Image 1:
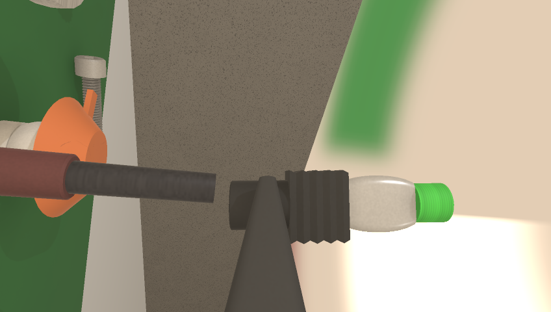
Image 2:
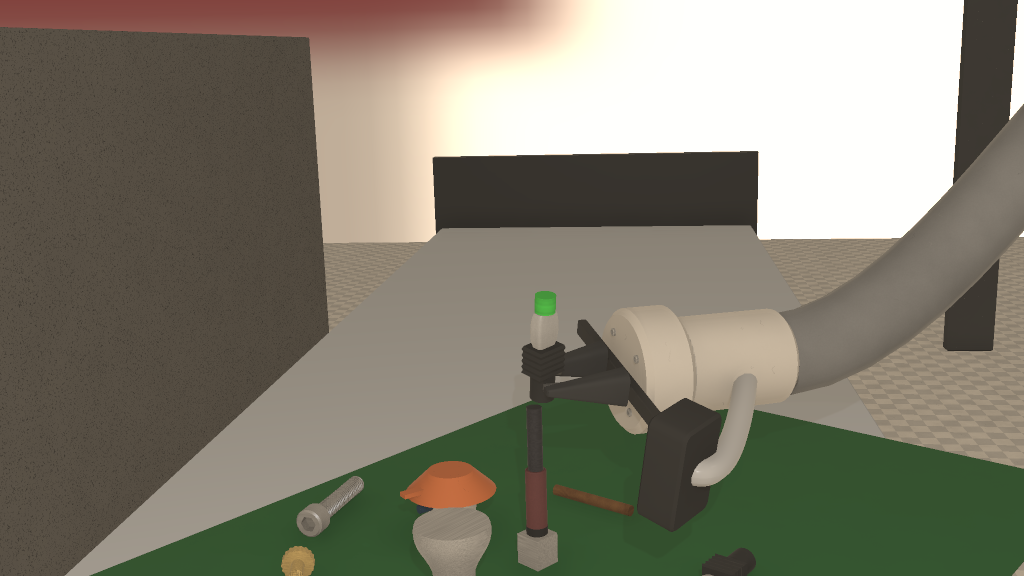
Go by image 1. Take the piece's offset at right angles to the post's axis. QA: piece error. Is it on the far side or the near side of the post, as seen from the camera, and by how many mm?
Near side, 2.0 mm
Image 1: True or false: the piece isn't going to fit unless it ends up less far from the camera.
False
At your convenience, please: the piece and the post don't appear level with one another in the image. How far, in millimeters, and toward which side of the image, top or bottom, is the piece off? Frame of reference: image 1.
Toward the bottom, 4.6 mm
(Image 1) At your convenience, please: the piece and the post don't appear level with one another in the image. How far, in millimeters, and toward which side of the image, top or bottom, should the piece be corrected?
Toward the top, 4.6 mm
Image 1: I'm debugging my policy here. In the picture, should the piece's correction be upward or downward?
Upward
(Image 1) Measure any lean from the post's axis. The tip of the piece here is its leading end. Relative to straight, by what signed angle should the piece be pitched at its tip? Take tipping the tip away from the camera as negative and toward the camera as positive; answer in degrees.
+10°
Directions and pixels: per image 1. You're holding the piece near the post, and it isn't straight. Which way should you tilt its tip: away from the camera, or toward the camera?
toward
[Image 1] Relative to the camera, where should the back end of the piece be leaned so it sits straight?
Away from the camera
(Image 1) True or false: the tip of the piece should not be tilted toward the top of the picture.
False
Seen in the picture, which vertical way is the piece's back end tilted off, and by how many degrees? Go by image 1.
Up, 5°
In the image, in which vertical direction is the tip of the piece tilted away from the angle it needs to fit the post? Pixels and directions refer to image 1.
Down
